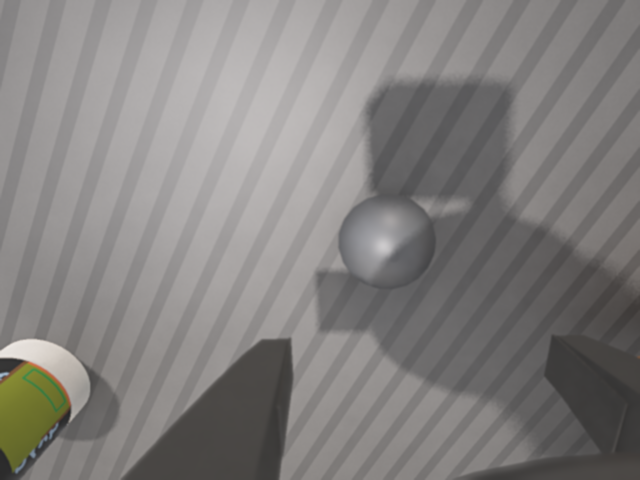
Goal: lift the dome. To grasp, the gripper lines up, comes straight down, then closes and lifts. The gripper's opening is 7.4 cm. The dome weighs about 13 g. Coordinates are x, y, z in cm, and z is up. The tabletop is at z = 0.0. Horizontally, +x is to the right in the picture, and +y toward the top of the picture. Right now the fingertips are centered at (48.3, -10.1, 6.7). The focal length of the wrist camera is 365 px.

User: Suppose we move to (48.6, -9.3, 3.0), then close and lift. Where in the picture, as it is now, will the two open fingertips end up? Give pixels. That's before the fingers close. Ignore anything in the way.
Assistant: (310, 281) and (504, 278)

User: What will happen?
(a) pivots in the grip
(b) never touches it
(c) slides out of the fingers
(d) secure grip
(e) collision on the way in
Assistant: b

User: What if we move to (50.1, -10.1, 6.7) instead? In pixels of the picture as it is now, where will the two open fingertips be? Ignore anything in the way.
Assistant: (353, 358) and (609, 356)

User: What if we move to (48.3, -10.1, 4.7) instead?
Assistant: (297, 321) and (512, 318)

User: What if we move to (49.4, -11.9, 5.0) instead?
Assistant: (329, 372) and (540, 370)

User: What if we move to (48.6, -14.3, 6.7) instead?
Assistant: (304, 466) and (532, 465)
